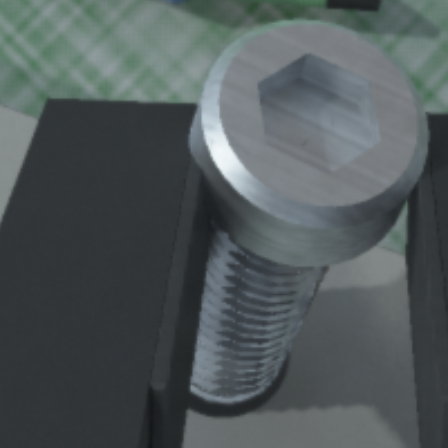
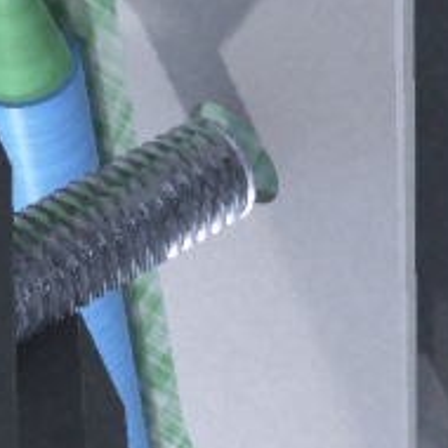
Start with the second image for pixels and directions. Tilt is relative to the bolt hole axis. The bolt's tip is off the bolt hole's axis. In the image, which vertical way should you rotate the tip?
Up

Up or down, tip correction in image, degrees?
Up 9°

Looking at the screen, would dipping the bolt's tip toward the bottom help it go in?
No

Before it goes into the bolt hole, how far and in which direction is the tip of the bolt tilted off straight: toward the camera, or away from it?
6° away from the camera

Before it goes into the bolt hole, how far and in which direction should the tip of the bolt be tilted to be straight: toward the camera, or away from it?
6° toward the camera
